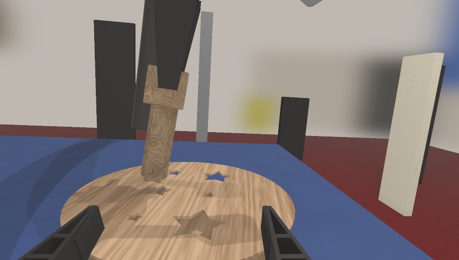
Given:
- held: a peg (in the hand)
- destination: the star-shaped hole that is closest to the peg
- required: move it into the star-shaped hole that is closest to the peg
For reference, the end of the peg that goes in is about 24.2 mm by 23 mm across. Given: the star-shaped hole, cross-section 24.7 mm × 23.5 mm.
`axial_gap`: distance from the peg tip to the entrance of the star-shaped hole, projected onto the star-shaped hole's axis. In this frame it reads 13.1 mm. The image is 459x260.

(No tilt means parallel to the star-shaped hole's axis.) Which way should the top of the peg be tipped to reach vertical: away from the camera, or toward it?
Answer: away

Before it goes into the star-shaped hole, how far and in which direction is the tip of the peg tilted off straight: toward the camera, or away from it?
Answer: 3° away from the camera

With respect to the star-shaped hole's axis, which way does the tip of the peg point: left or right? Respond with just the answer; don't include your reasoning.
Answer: left

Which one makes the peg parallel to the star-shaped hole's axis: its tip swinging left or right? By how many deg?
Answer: 8° right

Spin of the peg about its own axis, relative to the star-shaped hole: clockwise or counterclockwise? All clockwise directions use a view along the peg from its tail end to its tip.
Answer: counterclockwise

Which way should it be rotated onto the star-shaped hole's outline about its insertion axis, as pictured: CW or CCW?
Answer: CW

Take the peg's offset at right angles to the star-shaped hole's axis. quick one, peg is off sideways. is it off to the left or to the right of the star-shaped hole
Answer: to the left

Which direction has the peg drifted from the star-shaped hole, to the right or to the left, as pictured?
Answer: It has drifted to the left.

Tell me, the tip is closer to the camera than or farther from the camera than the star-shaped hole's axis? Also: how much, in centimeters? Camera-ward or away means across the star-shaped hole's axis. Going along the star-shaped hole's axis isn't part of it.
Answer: Can't tell exactly from this view: somewhere between 0.60 cm closer and 0.50 cm farther. I'd look again from closer, or from another side.

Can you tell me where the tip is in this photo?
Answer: [153, 177]

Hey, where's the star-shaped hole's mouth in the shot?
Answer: [158, 190]

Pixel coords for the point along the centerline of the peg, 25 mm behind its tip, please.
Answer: [157, 152]

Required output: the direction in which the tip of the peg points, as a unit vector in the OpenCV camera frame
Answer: [-0.20, 0.96, 0.18]
